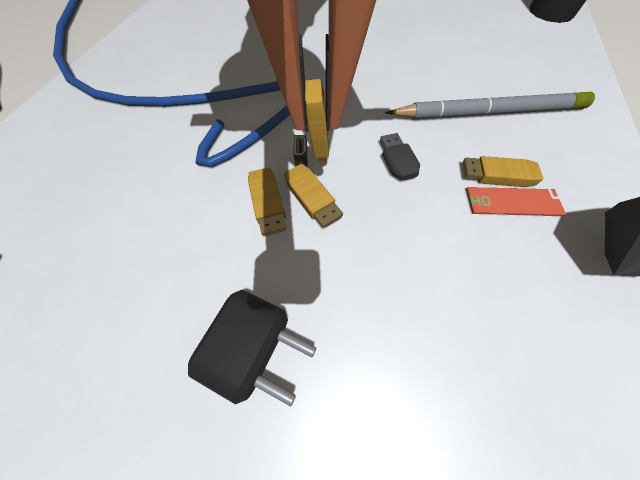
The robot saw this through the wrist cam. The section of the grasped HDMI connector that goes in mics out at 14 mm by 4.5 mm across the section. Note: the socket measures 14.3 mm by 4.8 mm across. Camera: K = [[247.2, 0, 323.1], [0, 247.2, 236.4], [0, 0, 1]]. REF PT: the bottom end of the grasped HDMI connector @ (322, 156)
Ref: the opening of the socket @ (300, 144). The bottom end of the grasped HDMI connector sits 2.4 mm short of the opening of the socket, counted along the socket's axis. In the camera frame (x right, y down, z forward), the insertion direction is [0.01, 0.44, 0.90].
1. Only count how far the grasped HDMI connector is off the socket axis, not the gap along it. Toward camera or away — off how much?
13.0 mm toward the camera.
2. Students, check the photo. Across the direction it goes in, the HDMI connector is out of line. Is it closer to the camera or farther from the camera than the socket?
Closer
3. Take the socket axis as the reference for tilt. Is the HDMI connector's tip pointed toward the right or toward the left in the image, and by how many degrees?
Toward the right, 5°
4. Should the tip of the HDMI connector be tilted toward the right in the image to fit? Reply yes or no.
no
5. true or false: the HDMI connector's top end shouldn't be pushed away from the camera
false
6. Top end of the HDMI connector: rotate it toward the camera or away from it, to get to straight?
Away
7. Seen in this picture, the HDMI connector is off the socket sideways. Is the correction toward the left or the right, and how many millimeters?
Toward the left, 13.0 mm
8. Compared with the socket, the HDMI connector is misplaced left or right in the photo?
Right
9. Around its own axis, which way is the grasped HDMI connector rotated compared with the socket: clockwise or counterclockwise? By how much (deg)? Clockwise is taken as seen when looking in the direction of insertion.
0°
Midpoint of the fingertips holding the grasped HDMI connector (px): (316, 122)
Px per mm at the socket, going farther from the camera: 1.2
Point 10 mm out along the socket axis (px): (298, 131)
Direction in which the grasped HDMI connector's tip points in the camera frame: [0.09, 0.34, 0.94]
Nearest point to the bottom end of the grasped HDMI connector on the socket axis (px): (299, 141)
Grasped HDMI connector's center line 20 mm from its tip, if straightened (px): (322, 128)
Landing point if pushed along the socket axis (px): (322, 159)
